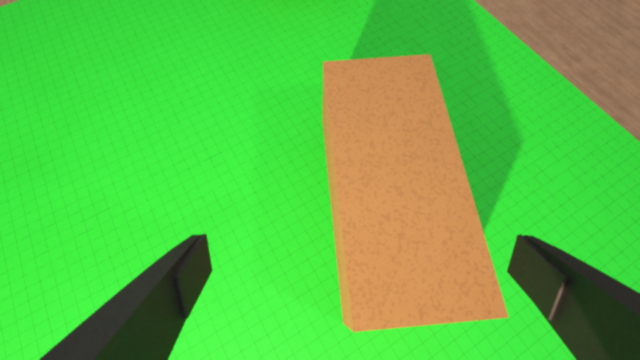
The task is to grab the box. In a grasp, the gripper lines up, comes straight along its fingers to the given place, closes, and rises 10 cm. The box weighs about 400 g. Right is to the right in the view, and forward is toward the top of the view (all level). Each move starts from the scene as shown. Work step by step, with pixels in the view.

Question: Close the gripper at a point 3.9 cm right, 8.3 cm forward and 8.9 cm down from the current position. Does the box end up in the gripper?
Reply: Open fingertips: (319, 159) and (466, 159)
Their height above the table: 7.9 cm
Way in: clear.
The fingers overlap it by 2.2 cm from their tips.
Width at the pads: 9.1 cm
Once gripped, the pads press on it about 5° from head-on.
Weight: about 400 g
Center of mass: (386, 189)
The pads can hold that.
Answer: Yes.

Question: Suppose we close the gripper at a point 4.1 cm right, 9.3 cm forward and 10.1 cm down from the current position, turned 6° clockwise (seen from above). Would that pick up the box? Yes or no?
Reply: Open fingertips: (322, 148) and (459, 161)
Their height above the table: 6.7 cm
Way in: clear.
The fingers overlap it by 4.0 cm from their tips.
Width at the pads: 9.7 cm
Once gripped, the pads press on it about 15° from head-on.
Weight: about 400 g
Center of mass: (386, 189)
The pads can hold that.
Answer: Yes

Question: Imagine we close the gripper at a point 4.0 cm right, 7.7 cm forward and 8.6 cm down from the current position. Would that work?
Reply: Open fingertips: (321, 164) and (471, 164)
Their height above the table: 8.2 cm
Way in: clear.
The fingers overlap it by 1.8 cm from their tips.
Width at the pads: 9.1 cm
Once gripped, the pads press on it about 5° from head-on.
Weight: about 400 g
Center of mass: (386, 189)
The pads can hold that.
Answer: Yes
